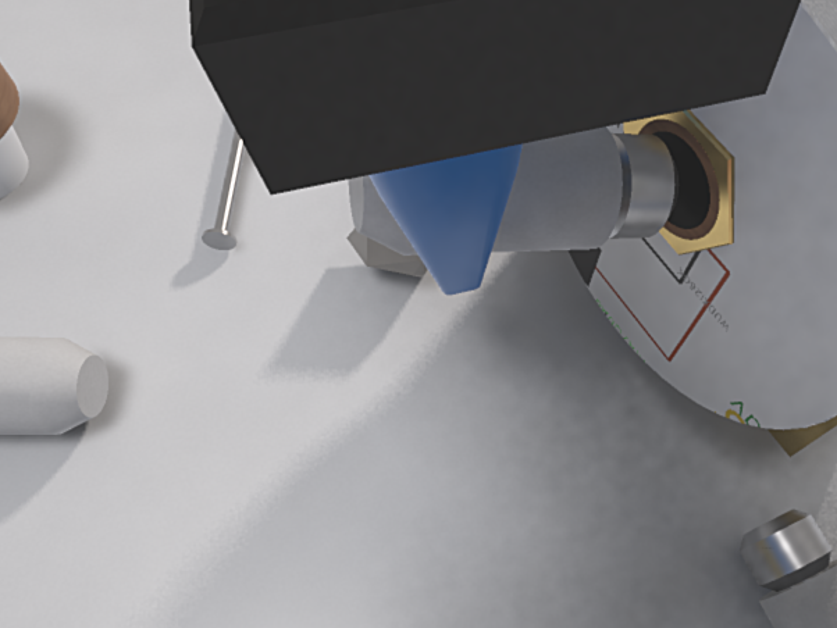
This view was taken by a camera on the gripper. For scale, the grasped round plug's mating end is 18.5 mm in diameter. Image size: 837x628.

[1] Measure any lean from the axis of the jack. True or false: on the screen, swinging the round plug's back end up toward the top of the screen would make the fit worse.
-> True

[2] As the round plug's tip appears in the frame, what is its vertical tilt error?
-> Tip tilted down
